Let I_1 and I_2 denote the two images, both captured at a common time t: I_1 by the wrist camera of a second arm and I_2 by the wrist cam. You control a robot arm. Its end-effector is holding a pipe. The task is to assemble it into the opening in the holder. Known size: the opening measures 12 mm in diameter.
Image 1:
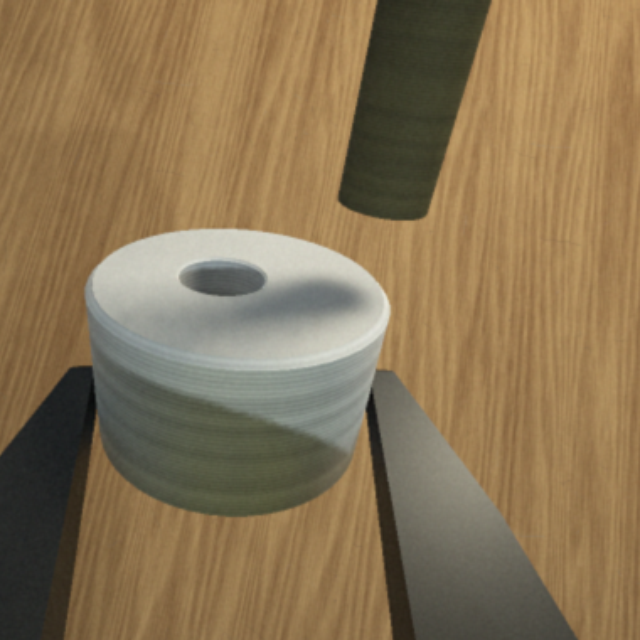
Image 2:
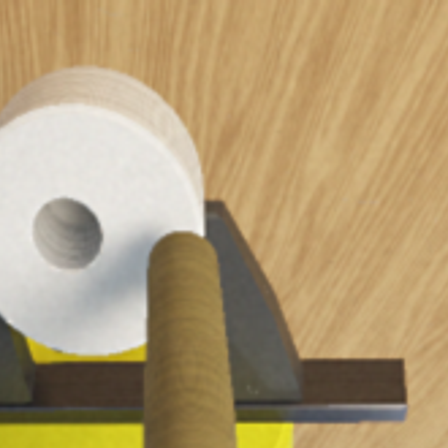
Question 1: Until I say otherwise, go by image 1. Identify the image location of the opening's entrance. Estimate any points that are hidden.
(222, 275)

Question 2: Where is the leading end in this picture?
(382, 204)

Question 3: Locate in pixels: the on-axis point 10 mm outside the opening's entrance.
(225, 201)

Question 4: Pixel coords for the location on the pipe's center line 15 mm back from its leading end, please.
(416, 65)

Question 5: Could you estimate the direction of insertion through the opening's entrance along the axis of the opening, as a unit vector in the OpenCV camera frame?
[-0.06, 0.79, 0.60]

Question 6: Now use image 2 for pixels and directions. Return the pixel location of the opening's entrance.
(67, 235)

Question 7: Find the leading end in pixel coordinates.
(182, 266)

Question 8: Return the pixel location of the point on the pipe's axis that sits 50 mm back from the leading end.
(189, 436)

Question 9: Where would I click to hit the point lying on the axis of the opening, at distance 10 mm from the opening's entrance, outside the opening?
(60, 259)

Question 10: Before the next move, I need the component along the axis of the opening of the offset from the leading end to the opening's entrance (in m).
0.011 m

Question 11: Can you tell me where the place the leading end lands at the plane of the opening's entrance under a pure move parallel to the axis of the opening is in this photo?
(183, 239)

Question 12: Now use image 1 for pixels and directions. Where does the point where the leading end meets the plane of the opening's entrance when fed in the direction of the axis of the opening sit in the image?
(363, 288)
